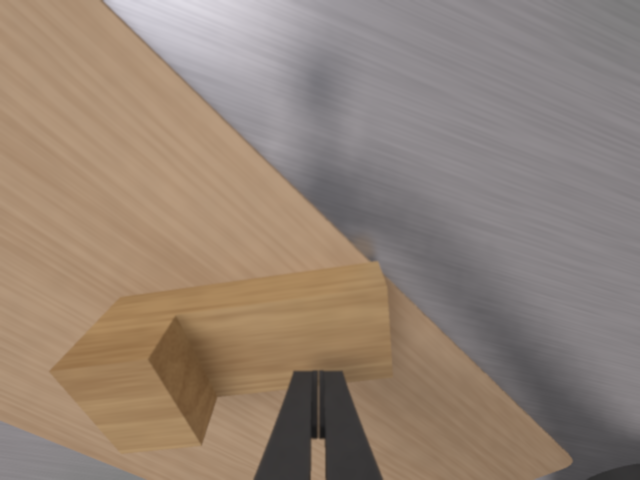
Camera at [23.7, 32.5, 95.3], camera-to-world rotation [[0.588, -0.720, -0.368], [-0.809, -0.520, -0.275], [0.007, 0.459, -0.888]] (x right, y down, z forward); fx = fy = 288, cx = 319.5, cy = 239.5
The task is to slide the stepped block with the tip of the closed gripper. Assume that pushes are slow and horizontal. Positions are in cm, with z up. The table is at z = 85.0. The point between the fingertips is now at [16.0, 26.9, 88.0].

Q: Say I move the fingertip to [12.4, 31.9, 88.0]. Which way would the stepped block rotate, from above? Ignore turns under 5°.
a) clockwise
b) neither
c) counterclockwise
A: b

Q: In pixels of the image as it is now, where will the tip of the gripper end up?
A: [152, 376]
